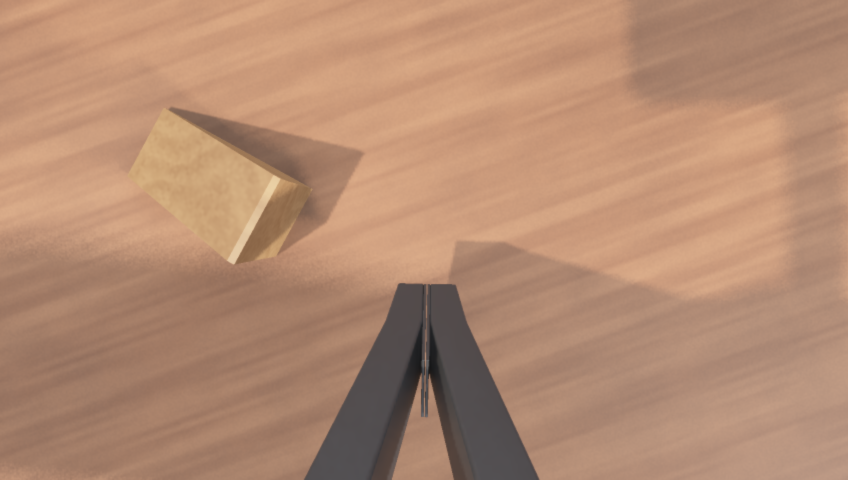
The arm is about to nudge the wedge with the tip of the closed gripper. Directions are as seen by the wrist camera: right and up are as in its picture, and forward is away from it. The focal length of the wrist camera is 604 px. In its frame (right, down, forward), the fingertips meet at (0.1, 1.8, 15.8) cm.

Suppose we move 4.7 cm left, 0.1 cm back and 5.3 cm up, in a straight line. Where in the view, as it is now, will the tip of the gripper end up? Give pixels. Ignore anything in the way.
(246, 105)

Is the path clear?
No.

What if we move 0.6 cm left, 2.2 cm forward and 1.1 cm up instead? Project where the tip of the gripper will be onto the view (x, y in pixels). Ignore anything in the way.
(404, 265)

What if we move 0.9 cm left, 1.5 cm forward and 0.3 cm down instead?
(395, 315)

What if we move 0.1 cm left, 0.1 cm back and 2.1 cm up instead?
(422, 228)

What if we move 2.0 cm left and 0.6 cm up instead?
(349, 286)
